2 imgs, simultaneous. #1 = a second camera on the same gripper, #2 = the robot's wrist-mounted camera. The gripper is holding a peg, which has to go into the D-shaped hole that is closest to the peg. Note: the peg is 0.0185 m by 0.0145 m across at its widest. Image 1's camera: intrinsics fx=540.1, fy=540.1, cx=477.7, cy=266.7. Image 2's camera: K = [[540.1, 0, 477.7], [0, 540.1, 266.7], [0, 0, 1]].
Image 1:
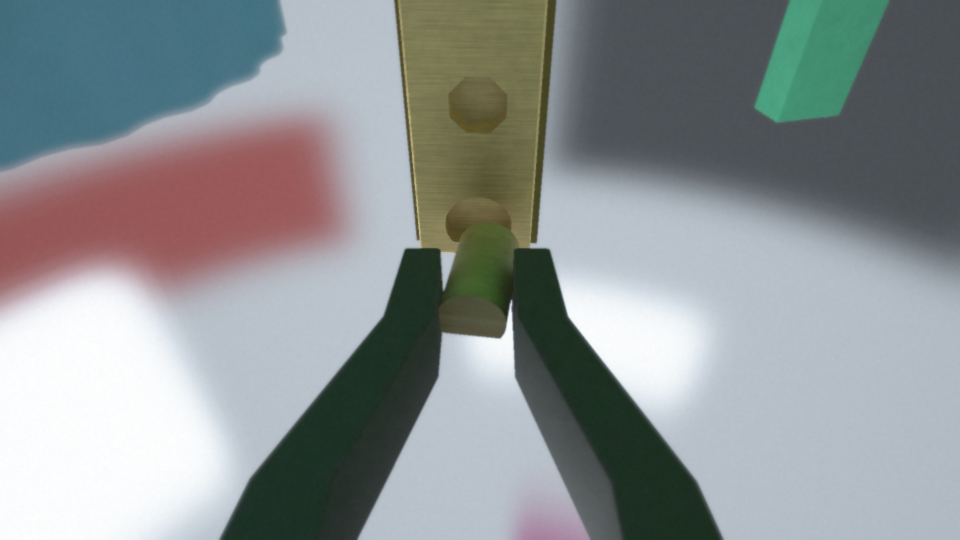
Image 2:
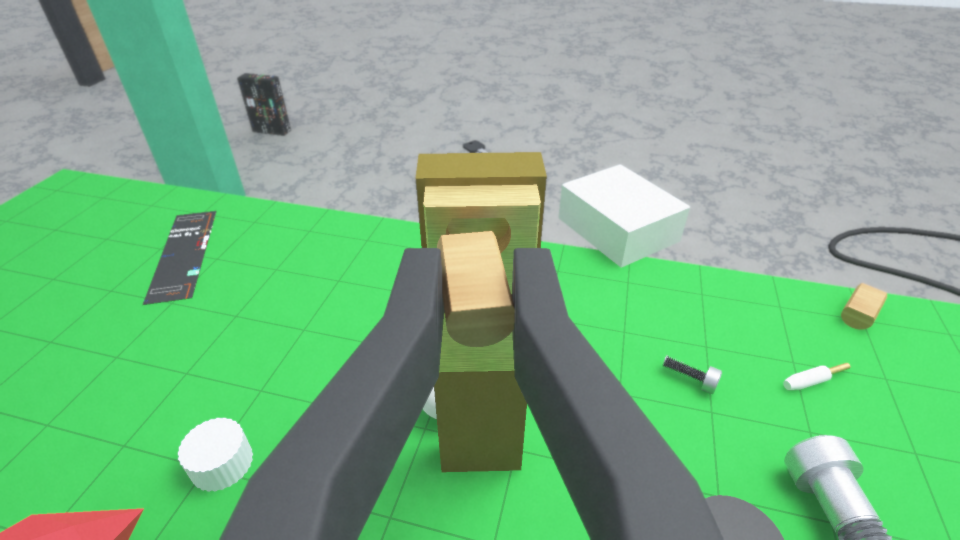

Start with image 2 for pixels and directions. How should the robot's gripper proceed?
Tilt the peg's rear end 6° left, pivoting on its tip. Shift the peg 3.7 mm right and 1.9 mm away from the camera. Then push it straight in.
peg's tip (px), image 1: [489, 247]
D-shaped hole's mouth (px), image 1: [478, 225]
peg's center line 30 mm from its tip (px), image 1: [473, 315]
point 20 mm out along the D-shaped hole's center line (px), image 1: [475, 265]
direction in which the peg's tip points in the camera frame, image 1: [0.16, -0.62, 0.77]
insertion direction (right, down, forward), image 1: [0.05, -0.63, 0.77]
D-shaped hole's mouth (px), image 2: [478, 235]
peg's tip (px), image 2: [467, 247]
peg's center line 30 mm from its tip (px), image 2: [480, 316]
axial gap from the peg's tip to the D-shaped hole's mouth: 8.7 mm
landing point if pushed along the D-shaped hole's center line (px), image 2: [466, 230]
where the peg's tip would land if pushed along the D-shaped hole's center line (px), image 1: [490, 230]
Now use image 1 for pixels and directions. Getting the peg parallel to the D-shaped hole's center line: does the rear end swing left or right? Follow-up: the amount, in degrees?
right, 6°
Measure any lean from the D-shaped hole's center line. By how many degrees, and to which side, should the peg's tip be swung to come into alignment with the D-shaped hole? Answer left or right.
6 degrees, left
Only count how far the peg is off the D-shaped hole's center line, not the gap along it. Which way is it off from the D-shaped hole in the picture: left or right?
Right
